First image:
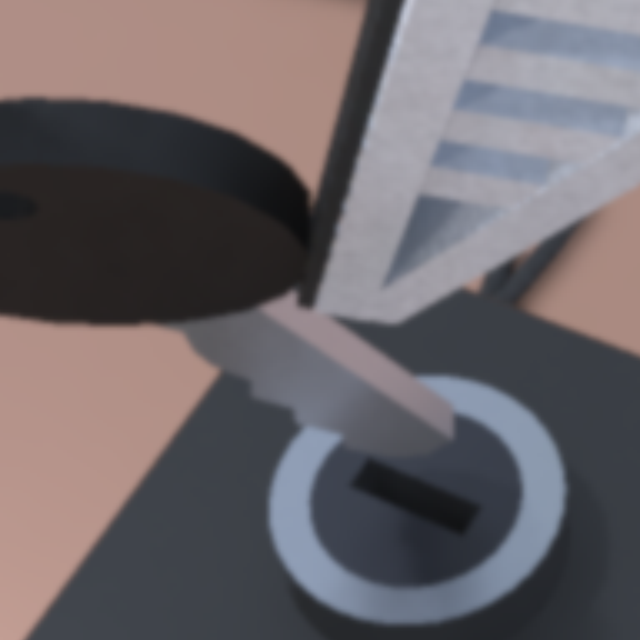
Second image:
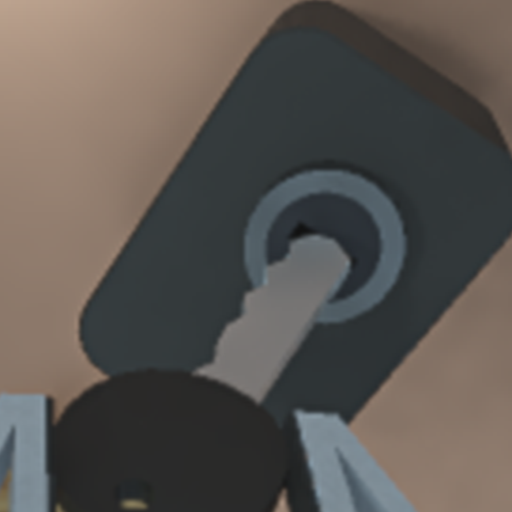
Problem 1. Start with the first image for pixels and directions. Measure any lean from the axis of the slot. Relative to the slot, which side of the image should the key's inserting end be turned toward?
Left

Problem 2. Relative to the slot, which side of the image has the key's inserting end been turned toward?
Right

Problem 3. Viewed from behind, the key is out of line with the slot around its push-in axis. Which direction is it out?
Counterclockwise

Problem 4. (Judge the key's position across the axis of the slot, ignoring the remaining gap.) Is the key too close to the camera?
No.

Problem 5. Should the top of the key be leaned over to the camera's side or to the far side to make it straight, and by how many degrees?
To the far side, 14 degrees.
